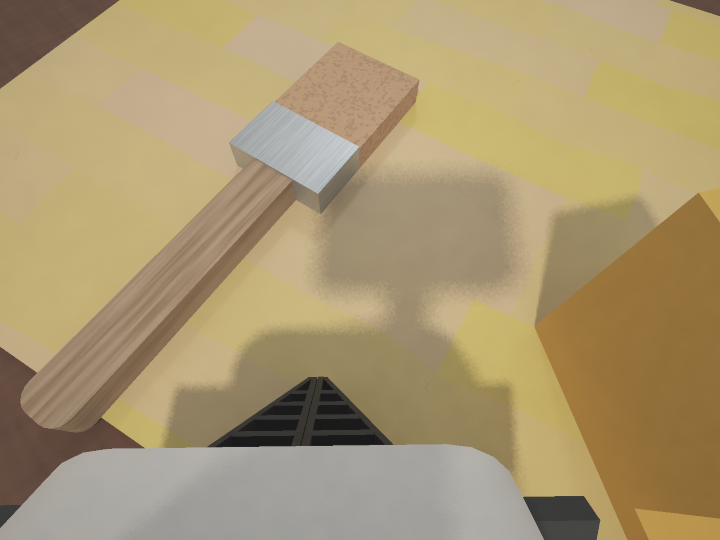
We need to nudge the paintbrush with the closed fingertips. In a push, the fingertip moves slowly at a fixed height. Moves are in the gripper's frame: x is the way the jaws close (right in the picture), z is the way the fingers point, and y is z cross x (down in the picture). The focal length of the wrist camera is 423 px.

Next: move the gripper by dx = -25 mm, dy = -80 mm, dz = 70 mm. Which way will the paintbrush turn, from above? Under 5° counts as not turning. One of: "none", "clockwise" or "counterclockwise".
none

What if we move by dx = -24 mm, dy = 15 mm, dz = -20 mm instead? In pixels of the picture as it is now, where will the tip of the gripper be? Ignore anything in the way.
(225, 475)
